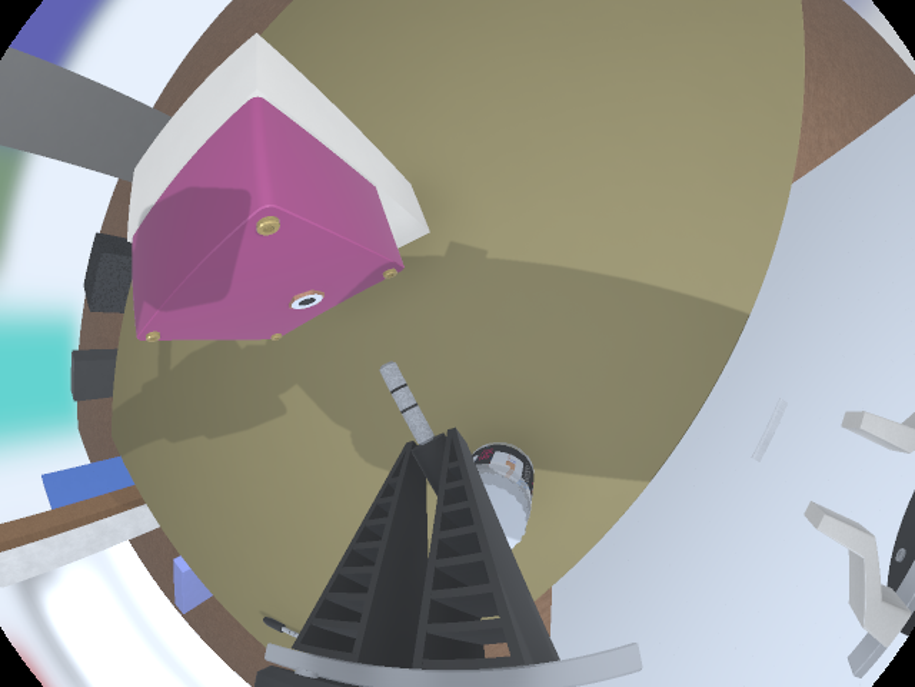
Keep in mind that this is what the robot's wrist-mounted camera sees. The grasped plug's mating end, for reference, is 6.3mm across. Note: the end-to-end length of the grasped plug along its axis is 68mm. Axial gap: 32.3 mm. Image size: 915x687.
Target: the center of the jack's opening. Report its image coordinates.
(307, 301)
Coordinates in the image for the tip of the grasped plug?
(386, 364)
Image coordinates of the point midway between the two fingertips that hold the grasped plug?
(436, 443)
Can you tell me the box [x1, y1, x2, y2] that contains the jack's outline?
[298, 297, 315, 305]
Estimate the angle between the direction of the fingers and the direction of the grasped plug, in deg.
55.5°
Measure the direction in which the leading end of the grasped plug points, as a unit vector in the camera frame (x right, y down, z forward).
[-0.48, -0.87, 0.11]
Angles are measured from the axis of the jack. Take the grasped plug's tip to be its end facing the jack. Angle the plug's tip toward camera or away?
toward
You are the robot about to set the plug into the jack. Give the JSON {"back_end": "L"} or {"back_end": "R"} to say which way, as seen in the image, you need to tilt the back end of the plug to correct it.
{"back_end": "L"}
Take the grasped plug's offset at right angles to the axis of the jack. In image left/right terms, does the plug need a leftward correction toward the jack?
Yes
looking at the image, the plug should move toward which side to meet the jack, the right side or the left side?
the left side
